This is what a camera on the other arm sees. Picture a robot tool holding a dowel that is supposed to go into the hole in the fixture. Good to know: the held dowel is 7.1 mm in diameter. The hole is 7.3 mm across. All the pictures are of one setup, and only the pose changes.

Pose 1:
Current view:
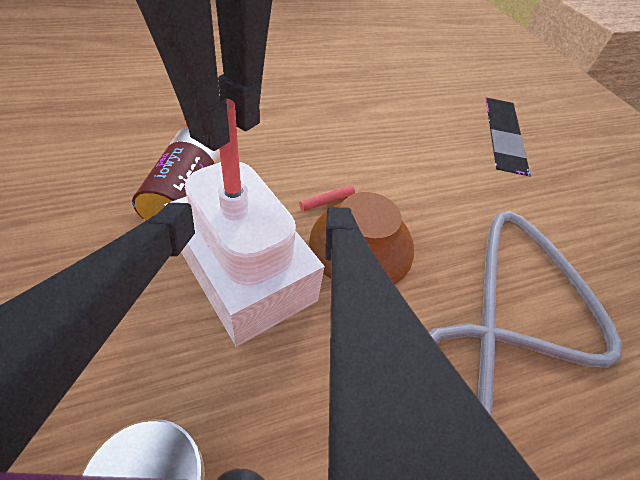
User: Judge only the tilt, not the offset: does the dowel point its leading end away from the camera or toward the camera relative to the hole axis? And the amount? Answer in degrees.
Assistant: 0 deg
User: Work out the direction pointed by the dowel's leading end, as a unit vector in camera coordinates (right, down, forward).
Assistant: [-0.10, 0.63, 0.77]
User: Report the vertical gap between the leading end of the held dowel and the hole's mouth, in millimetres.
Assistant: 1.9 mm

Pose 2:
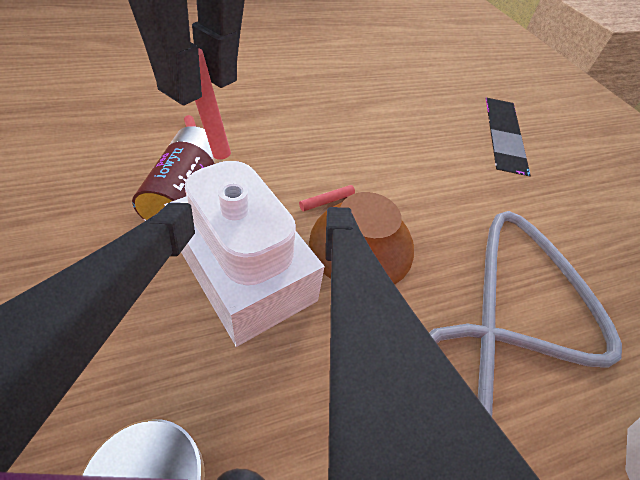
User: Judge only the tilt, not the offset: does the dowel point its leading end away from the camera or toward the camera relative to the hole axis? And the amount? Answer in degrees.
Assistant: toward, 3 deg
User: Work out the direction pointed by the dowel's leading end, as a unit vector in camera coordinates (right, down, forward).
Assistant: [0.05, 0.65, 0.76]
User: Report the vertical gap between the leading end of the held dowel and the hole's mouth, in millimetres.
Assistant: 17.6 mm
